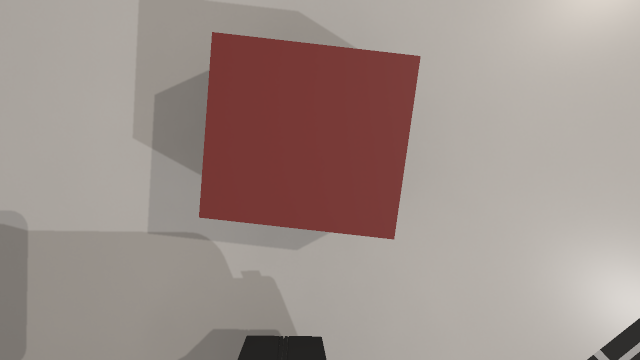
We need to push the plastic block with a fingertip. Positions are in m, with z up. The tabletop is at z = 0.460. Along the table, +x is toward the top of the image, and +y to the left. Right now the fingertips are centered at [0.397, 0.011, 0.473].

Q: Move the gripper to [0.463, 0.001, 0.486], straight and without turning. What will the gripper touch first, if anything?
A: The plastic block

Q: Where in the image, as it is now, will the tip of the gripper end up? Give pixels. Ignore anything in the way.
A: [319, 122]
